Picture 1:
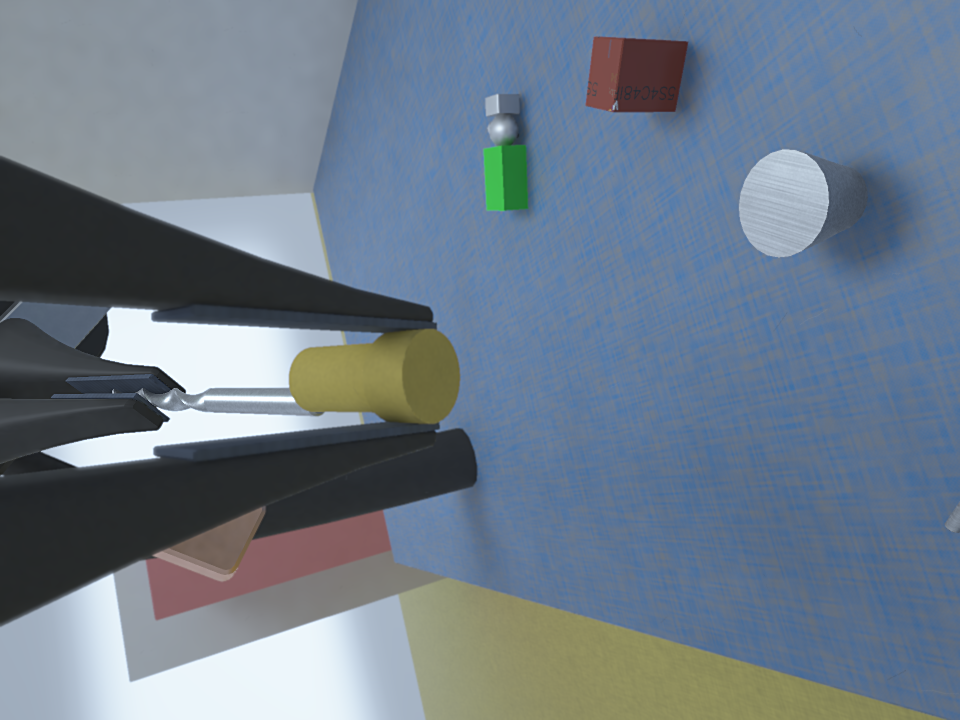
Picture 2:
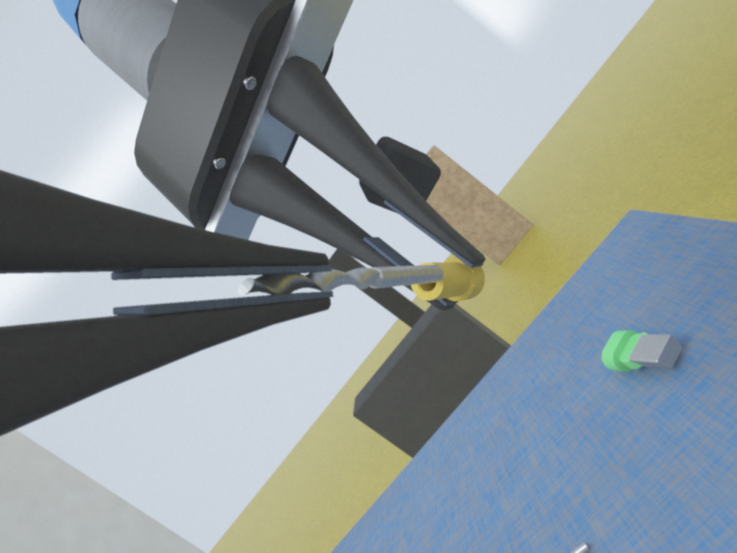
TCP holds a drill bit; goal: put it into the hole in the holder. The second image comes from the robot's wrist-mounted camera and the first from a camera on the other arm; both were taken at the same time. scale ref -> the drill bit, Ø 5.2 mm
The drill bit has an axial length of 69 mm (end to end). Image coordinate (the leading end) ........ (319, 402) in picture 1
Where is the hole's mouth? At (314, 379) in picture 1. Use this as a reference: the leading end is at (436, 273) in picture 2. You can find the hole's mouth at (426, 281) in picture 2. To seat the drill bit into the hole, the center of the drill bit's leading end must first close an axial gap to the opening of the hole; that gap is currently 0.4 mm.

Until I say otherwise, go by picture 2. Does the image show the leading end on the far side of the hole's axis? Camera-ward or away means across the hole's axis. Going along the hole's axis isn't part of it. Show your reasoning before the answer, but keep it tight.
Picture 2: leading end at (436, 273), hole at (426, 281)
Picture 1: leading end at (319, 402), hole at (314, 379)
Let g be the gap along the axis, d the offset away from picture 2's camera, and s the offset downward in picture 2
s ≈ -2.2 mm
In picture 2 it looks -3.0 mm out along the axis: 0.5 g + 0.86 d + 0.01 s = -3.0
In picture 1 it looks 4.0 mm across the axis (down is positive): -0.64 d - 0.77 s = 4.0
Solving: g = 0.2 mm, d = -3.6 mm
Final answer: No
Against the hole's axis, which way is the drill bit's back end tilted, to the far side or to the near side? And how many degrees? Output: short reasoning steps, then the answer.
If it were straight, the drill bit would be seen about 29° from end-on
It's seen about 29° from end-on
Its back end leans 29 - 29 = 0°
Final answer: 0°
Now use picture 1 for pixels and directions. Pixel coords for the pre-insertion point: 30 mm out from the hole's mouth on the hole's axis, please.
(211, 382)
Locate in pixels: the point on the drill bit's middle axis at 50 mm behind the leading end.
(163, 399)
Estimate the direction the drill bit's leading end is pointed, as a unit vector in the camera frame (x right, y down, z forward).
[0.84, -0.03, -0.55]
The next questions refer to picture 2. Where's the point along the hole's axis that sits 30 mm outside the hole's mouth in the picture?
(366, 286)
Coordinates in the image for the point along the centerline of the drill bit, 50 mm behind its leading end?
(319, 281)
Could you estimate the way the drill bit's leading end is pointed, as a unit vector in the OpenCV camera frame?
[0.61, -0.04, 0.79]
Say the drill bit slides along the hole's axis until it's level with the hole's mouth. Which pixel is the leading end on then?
(437, 273)
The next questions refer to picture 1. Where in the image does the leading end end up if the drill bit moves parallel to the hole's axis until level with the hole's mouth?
(321, 402)
